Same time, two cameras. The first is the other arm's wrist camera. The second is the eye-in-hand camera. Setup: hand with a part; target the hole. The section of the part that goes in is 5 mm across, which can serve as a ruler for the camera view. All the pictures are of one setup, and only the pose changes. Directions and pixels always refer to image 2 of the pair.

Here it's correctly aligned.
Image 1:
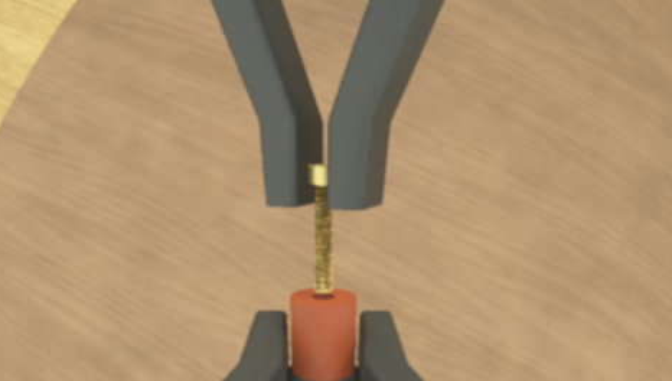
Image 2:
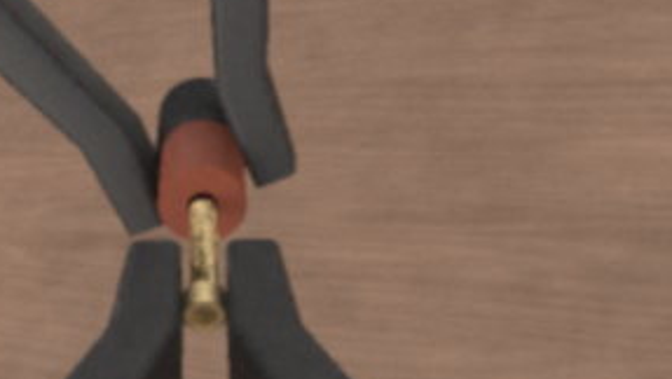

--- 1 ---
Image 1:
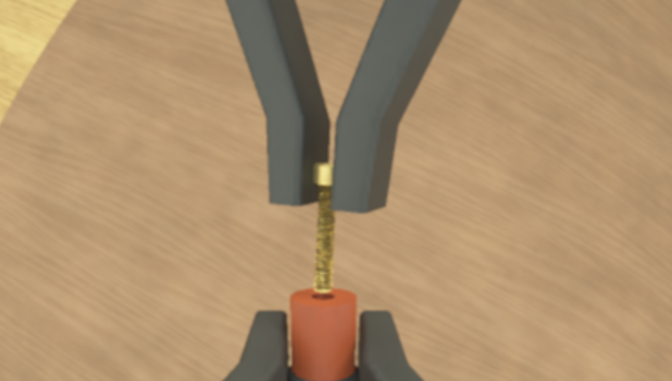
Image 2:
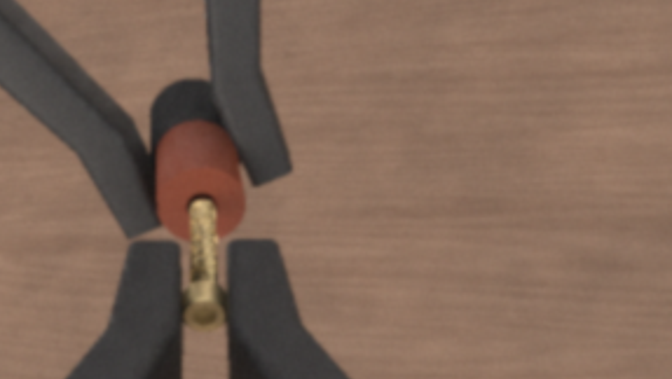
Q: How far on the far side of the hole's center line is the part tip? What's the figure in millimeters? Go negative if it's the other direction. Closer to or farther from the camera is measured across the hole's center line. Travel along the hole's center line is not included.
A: -0.3
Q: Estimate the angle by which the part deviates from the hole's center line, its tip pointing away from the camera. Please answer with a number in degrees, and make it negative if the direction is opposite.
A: 0
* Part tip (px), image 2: (202,210)
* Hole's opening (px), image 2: (202,206)
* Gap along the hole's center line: 1.9 mm

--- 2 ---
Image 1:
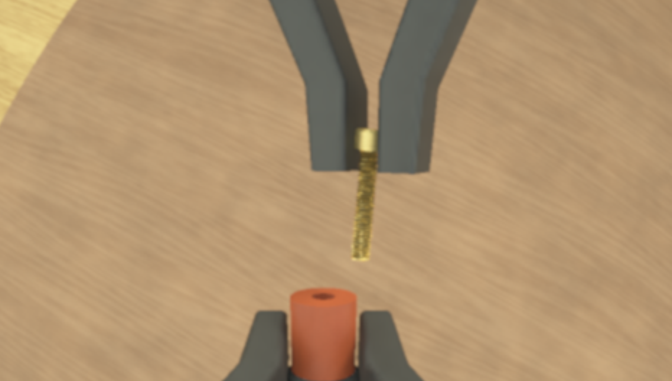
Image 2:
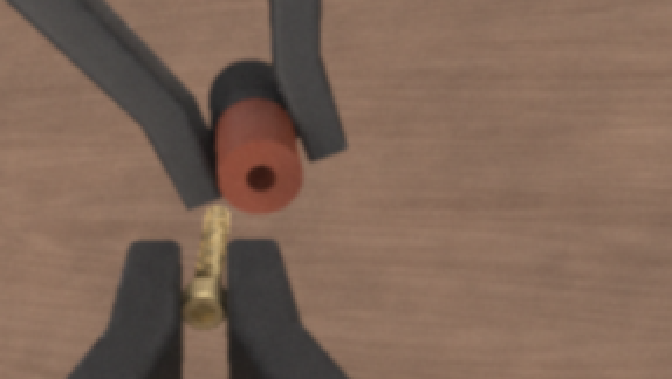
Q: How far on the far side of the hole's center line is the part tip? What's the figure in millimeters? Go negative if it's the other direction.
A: +1.4
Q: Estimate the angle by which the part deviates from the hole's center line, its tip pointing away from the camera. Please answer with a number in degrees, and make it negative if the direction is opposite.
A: +4
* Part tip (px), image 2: (217,215)
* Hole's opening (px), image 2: (261,178)
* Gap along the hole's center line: 10.8 mm
